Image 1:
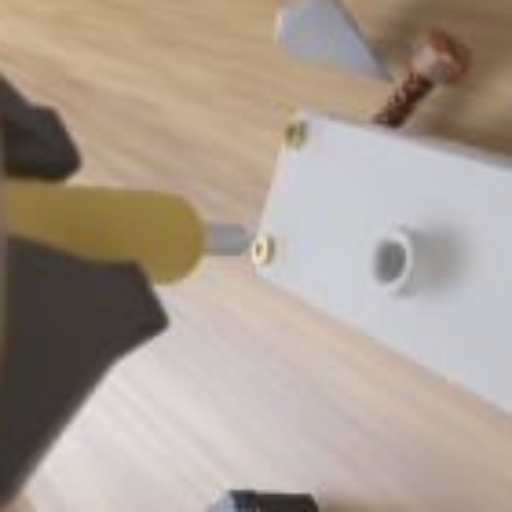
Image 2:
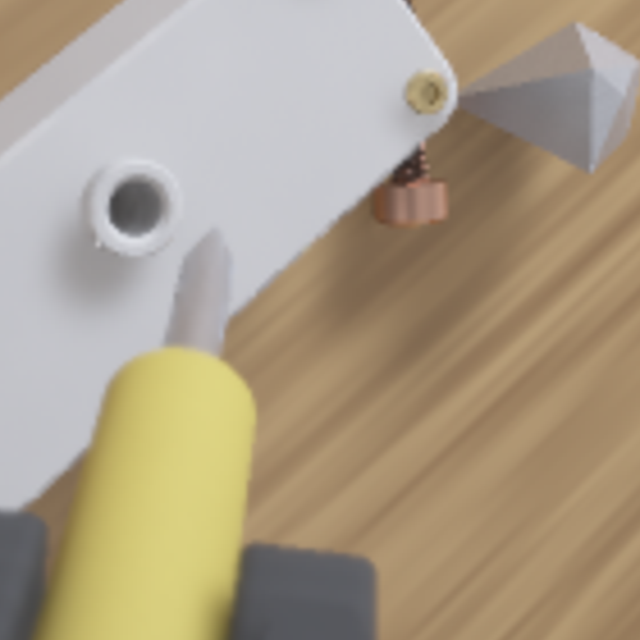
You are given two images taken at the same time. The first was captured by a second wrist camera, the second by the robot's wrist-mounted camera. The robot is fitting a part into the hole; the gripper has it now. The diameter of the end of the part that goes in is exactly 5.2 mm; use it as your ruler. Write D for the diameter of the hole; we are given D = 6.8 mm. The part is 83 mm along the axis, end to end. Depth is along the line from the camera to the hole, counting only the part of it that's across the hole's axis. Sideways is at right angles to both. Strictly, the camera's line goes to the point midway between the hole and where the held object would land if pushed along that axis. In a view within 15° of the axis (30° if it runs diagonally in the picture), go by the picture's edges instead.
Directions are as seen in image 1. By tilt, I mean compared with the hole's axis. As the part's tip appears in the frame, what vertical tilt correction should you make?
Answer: Tip tilted down
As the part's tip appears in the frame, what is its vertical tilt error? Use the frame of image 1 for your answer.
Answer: Tip tilted up
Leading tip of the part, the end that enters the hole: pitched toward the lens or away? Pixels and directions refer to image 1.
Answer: Away
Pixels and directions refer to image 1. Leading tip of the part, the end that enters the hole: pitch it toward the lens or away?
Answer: Toward the lens
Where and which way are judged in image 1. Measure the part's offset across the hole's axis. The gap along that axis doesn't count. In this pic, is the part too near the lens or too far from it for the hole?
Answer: Too far
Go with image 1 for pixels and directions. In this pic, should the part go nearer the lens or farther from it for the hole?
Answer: Nearer
